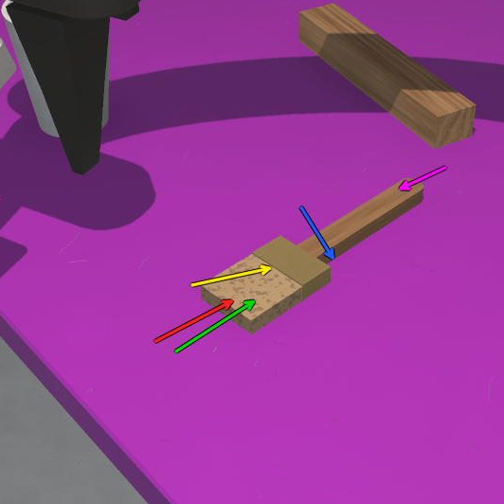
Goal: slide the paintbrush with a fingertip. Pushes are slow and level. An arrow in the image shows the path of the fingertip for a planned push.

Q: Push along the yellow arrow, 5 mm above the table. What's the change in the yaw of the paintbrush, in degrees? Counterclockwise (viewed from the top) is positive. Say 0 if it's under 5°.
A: 11
